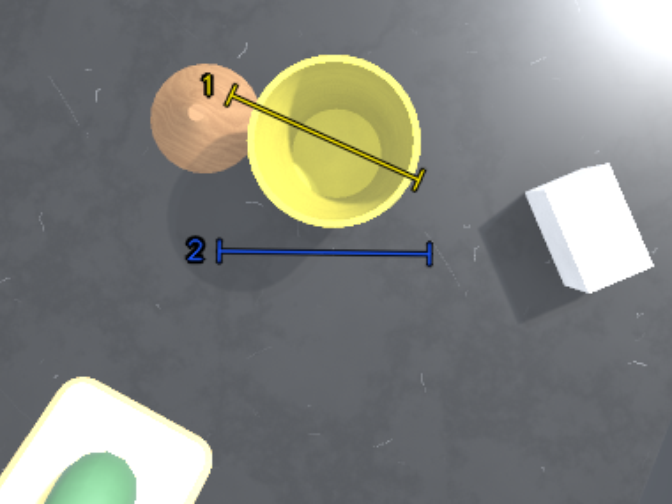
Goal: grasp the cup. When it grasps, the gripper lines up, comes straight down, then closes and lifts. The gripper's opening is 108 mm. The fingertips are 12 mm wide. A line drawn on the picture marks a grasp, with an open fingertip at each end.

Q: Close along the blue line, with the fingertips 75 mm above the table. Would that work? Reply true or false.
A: false
